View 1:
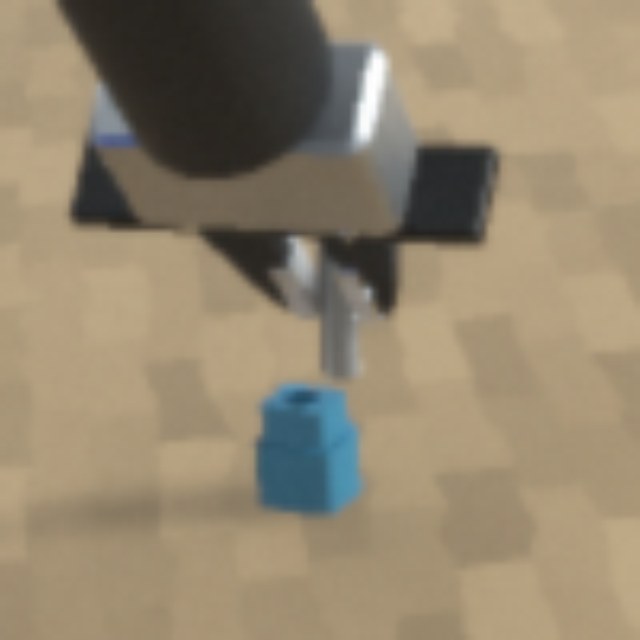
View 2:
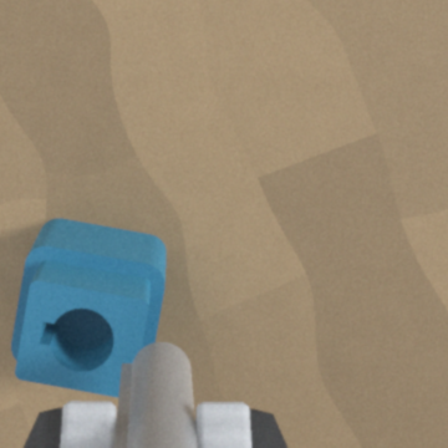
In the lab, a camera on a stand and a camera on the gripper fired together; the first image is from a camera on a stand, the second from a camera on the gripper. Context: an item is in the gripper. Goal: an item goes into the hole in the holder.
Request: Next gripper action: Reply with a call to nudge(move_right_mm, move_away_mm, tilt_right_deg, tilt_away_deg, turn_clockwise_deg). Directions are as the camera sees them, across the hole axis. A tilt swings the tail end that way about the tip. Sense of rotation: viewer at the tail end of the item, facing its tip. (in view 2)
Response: nudge(-10.6, 0.2, -1, 1, 10)
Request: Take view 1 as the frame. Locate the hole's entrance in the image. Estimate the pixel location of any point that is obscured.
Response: (302,397)
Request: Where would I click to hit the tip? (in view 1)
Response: (343,374)
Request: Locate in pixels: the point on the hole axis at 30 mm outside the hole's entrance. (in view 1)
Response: (293,271)
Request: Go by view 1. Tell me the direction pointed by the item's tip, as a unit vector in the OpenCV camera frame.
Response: [0.08, 0.84, 0.53]
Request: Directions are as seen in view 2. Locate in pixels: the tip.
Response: (161,370)
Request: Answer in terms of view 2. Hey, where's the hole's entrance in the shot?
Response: (81,340)
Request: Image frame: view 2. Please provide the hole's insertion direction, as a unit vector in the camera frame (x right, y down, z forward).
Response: [0.02, -0.05, 1.00]
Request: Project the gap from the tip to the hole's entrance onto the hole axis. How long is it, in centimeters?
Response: 0.7 cm
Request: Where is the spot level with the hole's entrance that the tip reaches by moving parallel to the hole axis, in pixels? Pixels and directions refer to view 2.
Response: (162,350)
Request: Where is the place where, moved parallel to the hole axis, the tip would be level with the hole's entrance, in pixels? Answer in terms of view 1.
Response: (345,402)
